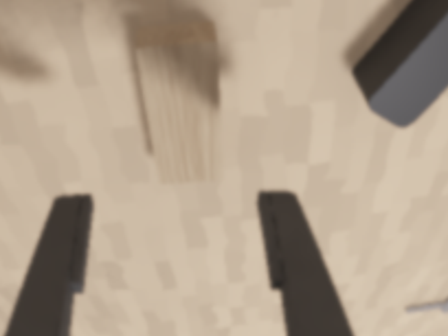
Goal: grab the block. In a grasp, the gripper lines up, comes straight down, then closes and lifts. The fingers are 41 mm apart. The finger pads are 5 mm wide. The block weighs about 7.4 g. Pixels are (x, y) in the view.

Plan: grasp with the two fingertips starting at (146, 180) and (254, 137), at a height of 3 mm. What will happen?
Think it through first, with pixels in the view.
Way in: clear.
The fingers overlap it by 8 mm from their tips.
They meet a corner or a slope.
That's too steep for friction to hold.
Answer: It slips out as the fingers close.
